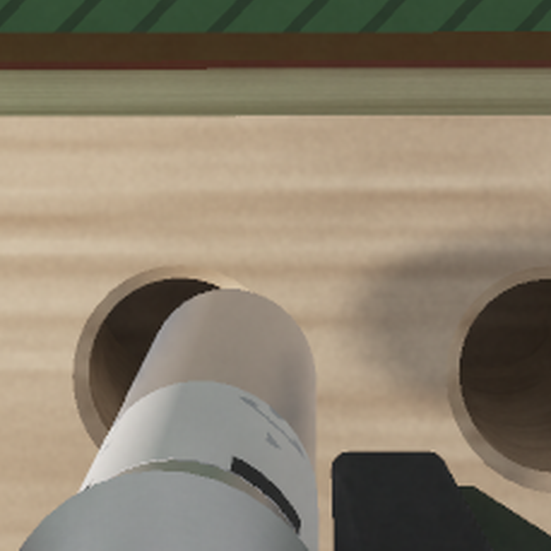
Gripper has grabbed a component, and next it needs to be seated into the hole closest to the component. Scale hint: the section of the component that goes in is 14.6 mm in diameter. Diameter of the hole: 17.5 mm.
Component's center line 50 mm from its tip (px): [199, 520]
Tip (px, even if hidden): [232, 373]
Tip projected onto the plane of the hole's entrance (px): [227, 347]
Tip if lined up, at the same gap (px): [184, 405]
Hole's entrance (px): [181, 377]

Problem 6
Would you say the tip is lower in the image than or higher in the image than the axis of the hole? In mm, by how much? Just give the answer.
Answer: Higher, 3 mm

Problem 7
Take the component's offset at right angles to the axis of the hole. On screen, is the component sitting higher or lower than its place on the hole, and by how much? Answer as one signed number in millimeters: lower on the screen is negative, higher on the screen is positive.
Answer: +3 mm

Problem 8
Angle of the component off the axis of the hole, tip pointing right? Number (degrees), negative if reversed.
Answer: 5

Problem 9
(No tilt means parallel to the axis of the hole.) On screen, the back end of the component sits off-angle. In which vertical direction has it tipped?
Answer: Up

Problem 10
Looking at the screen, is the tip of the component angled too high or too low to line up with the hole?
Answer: Too low
